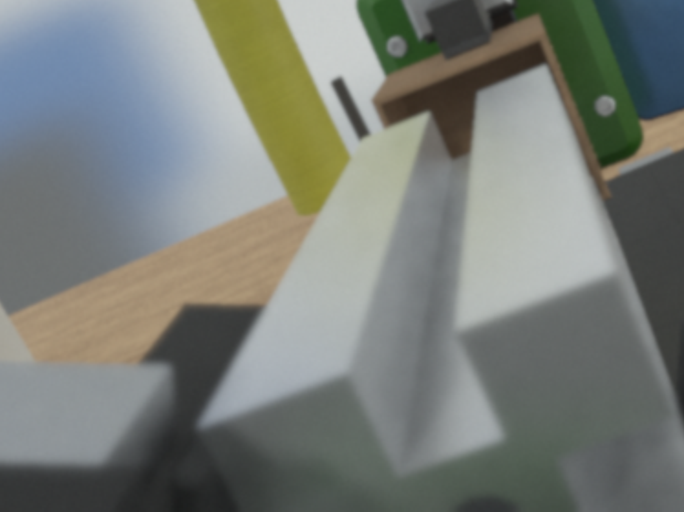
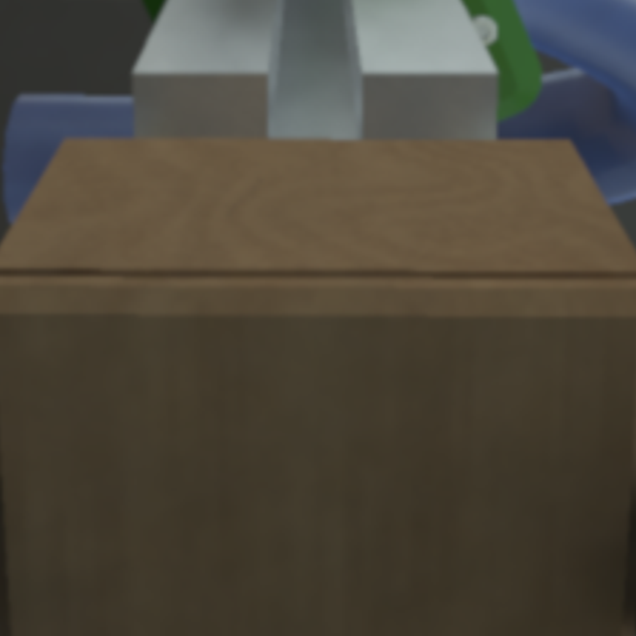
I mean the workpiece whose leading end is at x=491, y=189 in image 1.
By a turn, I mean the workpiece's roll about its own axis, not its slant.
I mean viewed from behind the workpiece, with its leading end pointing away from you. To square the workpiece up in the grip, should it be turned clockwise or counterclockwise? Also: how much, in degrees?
Clockwise, 24°
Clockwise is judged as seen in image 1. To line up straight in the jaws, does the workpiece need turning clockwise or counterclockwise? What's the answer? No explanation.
Clockwise
